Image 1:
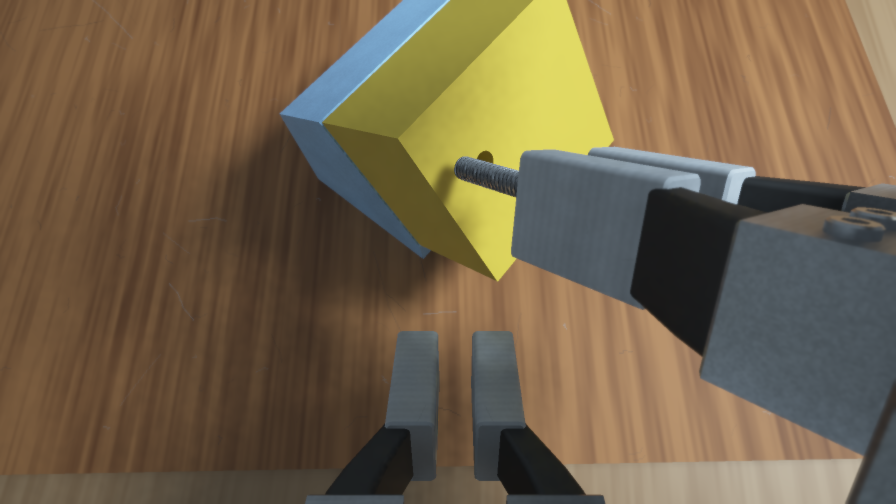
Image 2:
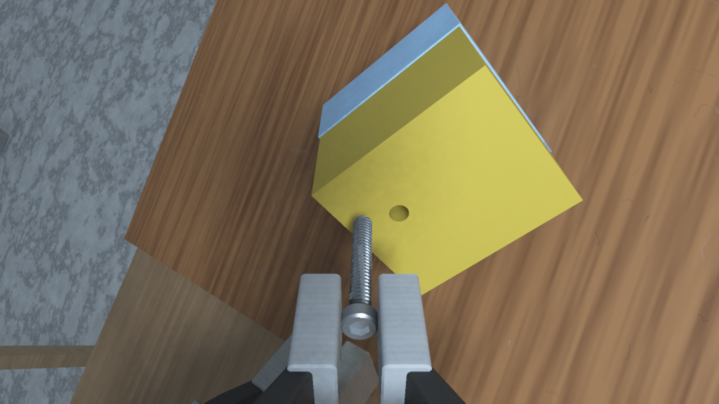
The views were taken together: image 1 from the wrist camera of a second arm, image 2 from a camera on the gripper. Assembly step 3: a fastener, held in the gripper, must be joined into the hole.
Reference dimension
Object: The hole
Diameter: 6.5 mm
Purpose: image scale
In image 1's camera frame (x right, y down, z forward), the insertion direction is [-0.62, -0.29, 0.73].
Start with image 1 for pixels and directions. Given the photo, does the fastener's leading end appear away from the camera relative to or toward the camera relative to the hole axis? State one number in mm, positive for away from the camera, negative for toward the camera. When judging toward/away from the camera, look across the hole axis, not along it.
-11
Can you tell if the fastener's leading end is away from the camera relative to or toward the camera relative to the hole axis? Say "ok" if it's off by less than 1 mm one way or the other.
toward
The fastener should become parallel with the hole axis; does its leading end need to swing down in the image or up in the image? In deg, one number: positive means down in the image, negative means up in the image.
2
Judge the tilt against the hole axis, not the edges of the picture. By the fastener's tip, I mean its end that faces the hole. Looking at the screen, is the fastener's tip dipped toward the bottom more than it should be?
No
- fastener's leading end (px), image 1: (462, 167)
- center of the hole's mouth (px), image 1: (484, 162)
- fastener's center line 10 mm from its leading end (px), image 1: (488, 175)
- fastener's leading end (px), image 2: (362, 222)
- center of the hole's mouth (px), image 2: (399, 213)
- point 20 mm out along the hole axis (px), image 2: (403, 253)
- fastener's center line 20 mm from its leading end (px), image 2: (361, 265)
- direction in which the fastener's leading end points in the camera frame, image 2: [0.02, -0.57, 0.82]
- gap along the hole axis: 5 mm
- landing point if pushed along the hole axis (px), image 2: (362, 213)
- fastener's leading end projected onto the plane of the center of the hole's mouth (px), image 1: (450, 164)
